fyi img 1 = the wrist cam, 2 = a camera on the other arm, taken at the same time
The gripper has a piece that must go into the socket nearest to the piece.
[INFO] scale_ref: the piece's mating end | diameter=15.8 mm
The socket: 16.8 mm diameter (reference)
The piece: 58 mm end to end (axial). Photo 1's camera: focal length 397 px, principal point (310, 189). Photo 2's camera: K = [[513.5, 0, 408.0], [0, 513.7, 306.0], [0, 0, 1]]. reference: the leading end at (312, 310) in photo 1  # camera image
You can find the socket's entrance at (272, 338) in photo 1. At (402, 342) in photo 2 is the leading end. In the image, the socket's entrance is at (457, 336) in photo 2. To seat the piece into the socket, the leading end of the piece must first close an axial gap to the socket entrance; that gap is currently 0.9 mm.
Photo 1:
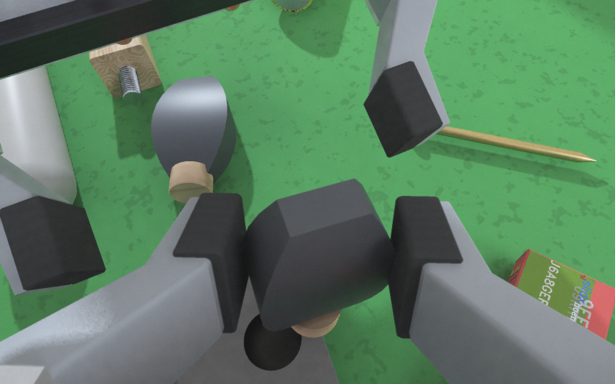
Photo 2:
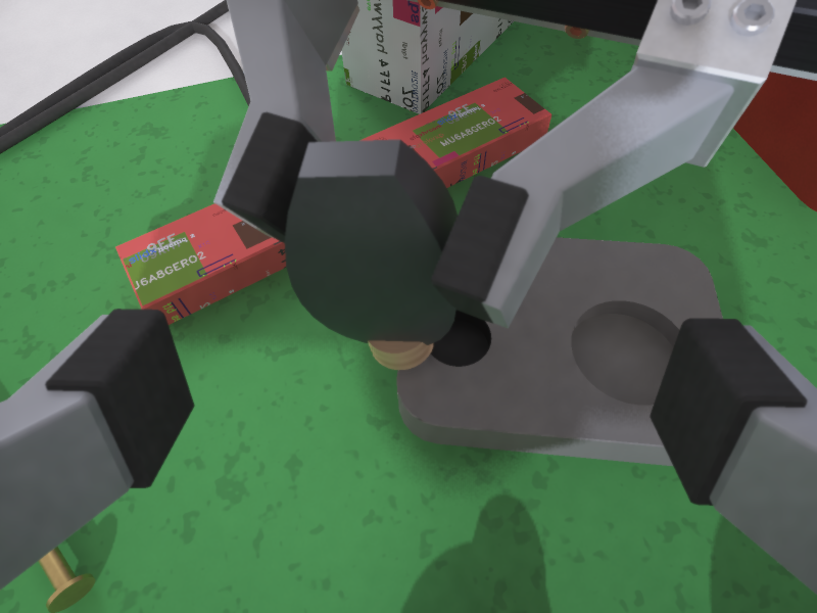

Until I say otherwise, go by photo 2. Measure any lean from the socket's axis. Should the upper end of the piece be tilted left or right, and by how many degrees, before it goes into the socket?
Right, 6 degrees
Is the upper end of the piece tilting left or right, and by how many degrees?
Left, 6 degrees
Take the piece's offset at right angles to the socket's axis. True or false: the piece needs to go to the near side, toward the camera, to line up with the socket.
False
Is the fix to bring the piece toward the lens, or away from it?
Away from the lens, 2.6 mm.
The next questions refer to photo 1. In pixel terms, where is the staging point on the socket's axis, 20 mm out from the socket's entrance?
(260, 322)
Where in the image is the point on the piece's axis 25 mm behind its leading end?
(315, 278)
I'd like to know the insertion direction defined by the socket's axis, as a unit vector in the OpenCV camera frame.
[0.07, 0.53, 0.85]
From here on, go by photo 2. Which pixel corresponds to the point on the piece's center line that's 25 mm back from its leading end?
(385, 283)
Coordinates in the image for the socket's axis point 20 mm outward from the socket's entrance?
(462, 290)
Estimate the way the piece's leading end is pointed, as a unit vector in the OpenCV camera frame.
[0.13, 0.54, 0.83]
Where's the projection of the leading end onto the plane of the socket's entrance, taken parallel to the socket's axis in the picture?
(402, 343)
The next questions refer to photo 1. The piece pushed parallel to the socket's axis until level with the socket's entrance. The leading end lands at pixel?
(312, 311)
